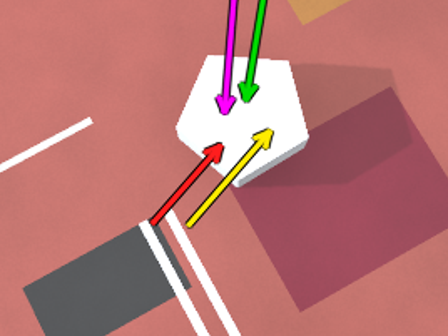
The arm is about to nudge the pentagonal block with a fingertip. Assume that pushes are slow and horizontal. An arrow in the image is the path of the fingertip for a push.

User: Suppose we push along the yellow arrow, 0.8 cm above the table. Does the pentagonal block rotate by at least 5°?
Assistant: Yes
